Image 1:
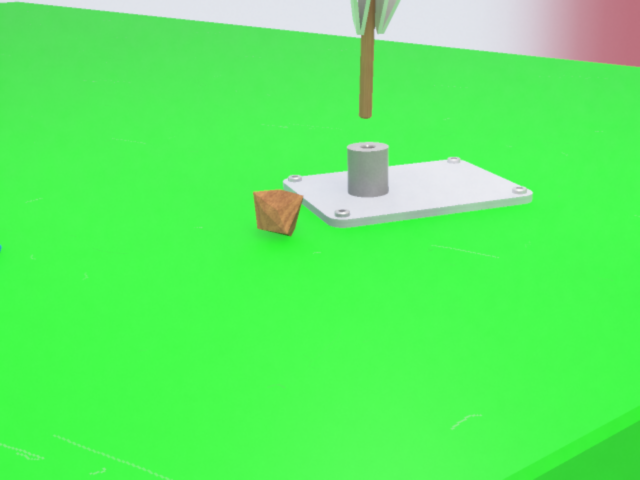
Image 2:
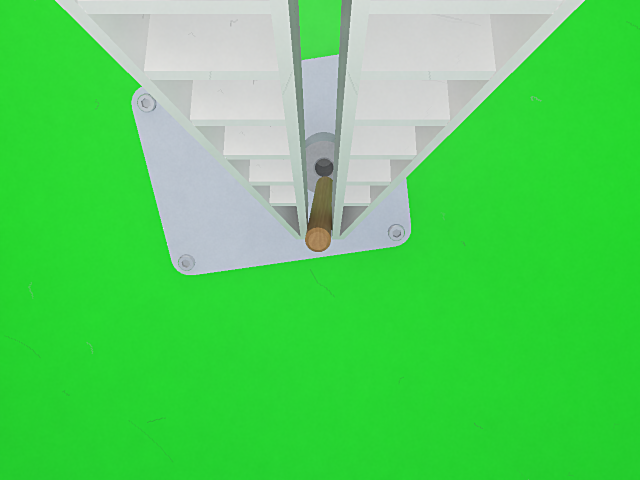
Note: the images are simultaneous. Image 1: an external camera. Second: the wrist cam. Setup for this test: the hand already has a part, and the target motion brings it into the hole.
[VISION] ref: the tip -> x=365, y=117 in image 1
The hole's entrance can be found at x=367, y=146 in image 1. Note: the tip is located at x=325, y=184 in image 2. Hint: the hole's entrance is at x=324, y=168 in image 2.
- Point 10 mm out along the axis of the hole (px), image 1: x=367, y=122
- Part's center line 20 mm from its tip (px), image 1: x=366, y=67
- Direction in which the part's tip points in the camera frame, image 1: [-0.01, 0.95, 0.31]
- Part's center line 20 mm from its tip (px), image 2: x=323, y=203
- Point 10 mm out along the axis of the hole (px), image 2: x=324, y=175
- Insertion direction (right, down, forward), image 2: [0.00, -0.33, 0.94]
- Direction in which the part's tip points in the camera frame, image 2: [0.04, -0.33, 0.94]
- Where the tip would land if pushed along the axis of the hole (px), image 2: x=325, y=176
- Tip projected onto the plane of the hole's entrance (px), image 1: x=365, y=145
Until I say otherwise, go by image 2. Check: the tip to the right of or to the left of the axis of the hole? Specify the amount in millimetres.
0 mm
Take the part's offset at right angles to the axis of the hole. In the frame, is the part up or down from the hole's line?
It's down from the line in the frame.
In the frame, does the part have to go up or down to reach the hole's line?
It has to go up in the frame.
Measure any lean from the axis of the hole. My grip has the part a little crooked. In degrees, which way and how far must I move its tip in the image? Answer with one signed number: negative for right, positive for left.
2°
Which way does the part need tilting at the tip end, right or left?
Left
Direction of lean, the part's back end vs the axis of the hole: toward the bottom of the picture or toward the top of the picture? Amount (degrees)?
0°
